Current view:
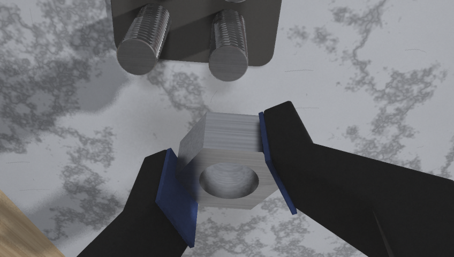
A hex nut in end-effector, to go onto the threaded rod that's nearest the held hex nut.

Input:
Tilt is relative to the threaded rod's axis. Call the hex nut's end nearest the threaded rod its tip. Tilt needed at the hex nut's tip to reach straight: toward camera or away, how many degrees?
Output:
Away, 10°

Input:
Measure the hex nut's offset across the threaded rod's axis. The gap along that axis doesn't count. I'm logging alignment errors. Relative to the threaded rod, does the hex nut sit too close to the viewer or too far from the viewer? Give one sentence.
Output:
It sits too far from the viewer.

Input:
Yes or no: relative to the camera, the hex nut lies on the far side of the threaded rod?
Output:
Yes

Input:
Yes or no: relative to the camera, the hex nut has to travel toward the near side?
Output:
Yes

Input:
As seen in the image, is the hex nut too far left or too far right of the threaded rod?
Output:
Too far right

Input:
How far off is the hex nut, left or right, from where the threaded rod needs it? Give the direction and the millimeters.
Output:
1 mm right
